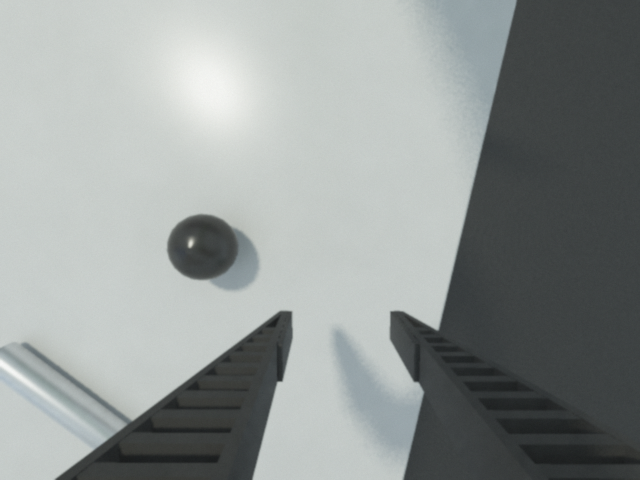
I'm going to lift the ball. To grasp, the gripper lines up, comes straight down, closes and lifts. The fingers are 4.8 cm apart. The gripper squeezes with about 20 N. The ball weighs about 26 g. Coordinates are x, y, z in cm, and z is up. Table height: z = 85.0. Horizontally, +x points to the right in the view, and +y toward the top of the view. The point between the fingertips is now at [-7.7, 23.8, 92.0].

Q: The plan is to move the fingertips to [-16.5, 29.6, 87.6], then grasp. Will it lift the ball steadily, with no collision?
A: No.
